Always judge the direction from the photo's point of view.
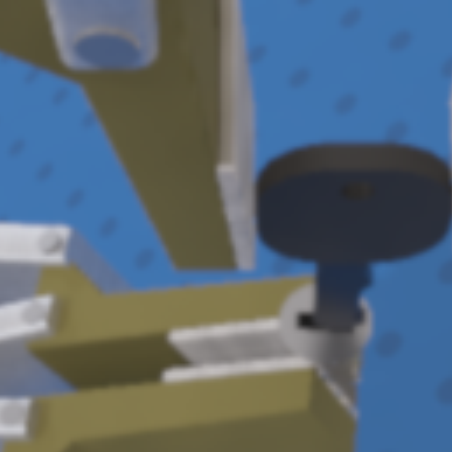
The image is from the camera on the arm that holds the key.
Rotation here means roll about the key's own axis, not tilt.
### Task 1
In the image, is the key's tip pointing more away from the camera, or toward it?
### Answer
Away
